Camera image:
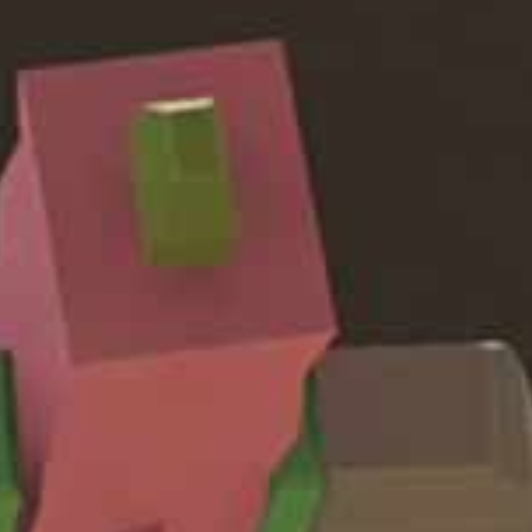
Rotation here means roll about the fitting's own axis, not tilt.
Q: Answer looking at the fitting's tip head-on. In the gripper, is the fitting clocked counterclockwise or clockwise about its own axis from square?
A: counterclockwise
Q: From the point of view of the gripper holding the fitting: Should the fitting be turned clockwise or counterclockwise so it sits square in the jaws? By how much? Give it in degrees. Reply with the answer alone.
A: 5.9 deg counterclockwise
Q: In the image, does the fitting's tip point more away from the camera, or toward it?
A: toward
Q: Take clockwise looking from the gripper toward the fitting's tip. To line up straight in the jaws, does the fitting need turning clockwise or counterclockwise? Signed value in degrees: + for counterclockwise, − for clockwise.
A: +5.9
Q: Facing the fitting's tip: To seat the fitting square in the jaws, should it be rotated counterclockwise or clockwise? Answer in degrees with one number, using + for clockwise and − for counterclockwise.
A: +5.9
